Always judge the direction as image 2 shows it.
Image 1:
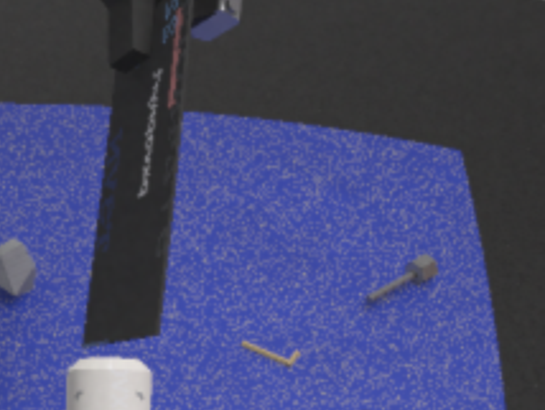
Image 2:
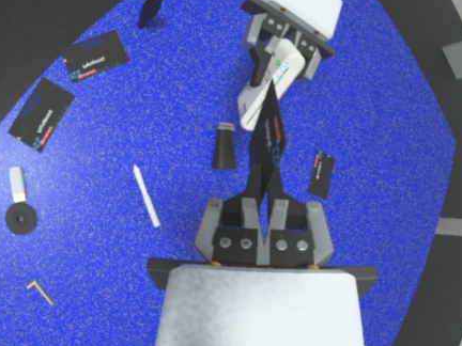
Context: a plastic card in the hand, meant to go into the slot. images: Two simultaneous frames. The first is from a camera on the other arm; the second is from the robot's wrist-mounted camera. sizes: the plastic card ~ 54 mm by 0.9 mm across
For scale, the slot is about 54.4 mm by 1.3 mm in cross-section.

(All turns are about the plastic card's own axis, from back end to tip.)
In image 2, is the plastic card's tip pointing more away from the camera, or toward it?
away
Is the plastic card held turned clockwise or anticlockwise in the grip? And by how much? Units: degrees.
clockwise, 15.8°
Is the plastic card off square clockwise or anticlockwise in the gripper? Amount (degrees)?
clockwise, 15.8°
